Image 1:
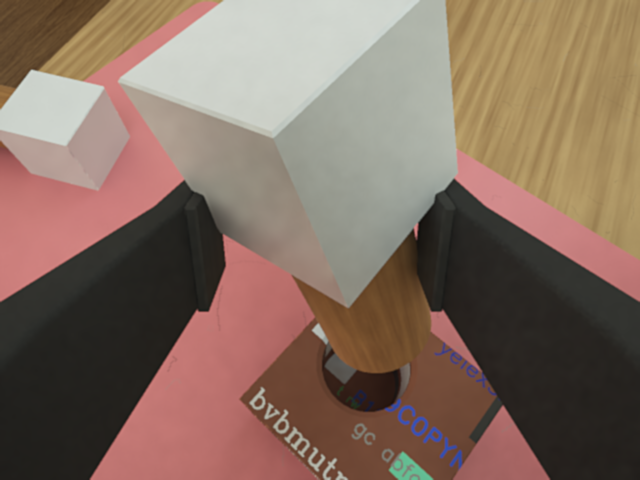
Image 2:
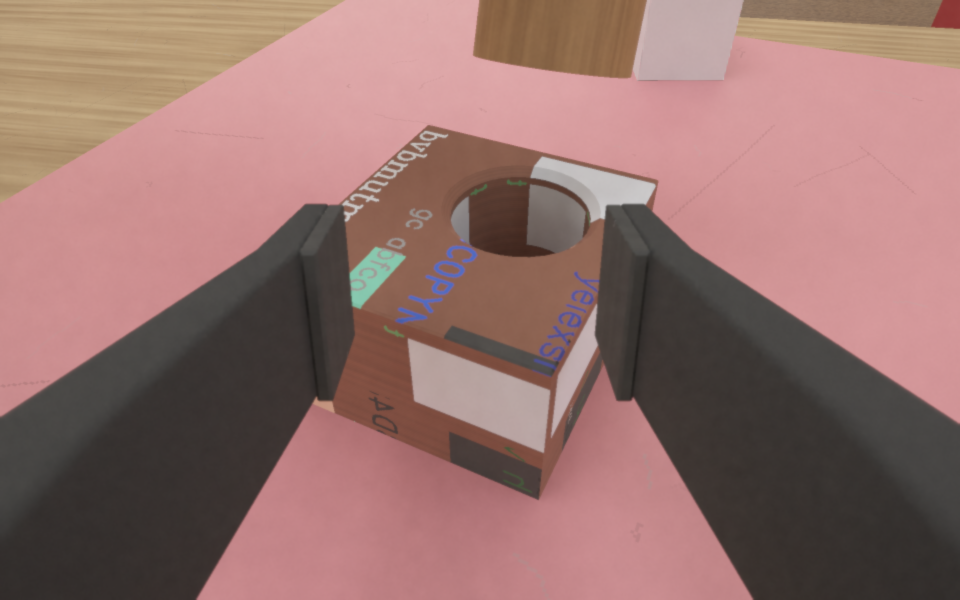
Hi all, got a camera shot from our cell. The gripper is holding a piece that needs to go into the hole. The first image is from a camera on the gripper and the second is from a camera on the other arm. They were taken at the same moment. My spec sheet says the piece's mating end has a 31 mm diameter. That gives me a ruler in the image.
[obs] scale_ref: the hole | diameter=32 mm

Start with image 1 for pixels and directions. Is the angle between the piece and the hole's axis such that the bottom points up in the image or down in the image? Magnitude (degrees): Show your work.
Bottom at (378, 323)
50 mm back along its center line: (337, 213)
If it were straight, that would be at (408, 250)
The difference has a component of 44.6 px up in the image
At about 4.19 px/mm, that's 44.6 / 4.19 = 10.6 mm
Its top leans asin(10.6 / 50) = 12° that way, so its bottom points down in the image
Answer: 12° down
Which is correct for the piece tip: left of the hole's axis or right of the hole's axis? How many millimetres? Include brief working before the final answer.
Bottom at (378, 323), hole at (366, 363)
Gap along the axis ≈ 32.6 mm
Pushed straight in, it lands at (367, 350)
Its miss has a component of 0.9 px right
Scale that way ≈ 2.79 px/mm
Offset = 0.9 / 2.79 = 0.3 mm
Answer: 0.3 mm right
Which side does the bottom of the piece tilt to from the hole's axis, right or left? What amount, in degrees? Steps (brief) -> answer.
Bottom at (378, 323)
50 mm back along its center line: (337, 213)
If it were straight, that would be at (408, 250)
The difference has a component of 66.4 px left
At about 4.73 px/mm, that's 66.4 / 4.73 = 14.0 mm
Its top leans asin(14.0 / 50) = 16° that way, so its bottom points right
Answer: 16° right
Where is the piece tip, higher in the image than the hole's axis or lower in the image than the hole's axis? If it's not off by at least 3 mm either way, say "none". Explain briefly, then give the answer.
Bottom at (378, 323), hole at (366, 363)
Gap along the axis ≈ 32.6 mm
Pushed straight in, it lands at (367, 350)
Its miss has a component of 13.8 px up in the image
Scale that way ≈ 2.81 px/mm
Offset = 13.8 / 2.81 = 4.9 mm
Answer: Higher
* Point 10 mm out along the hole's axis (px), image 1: (369, 357)
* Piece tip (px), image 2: (551, 65)
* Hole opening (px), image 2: (520, 207)
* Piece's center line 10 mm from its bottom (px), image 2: (560, 10)
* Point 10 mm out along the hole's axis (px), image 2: (522, 169)
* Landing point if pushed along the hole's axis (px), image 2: (541, 204)
